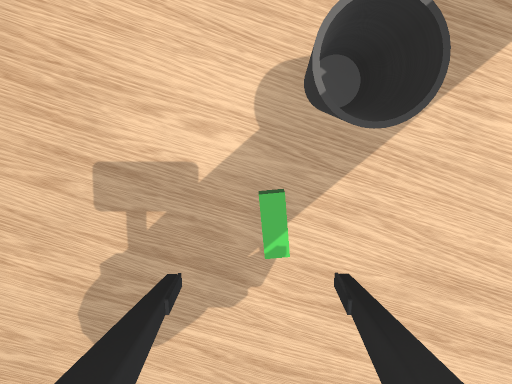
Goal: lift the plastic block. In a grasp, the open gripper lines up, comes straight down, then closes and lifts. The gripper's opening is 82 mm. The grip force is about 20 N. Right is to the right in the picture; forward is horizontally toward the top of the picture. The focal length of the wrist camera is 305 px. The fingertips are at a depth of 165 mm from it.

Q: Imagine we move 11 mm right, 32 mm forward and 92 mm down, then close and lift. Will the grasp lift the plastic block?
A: No

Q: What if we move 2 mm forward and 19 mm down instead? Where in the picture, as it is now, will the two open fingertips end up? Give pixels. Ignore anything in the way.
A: (189, 261) and (326, 261)

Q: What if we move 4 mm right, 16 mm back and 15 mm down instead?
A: (195, 290) and (332, 290)
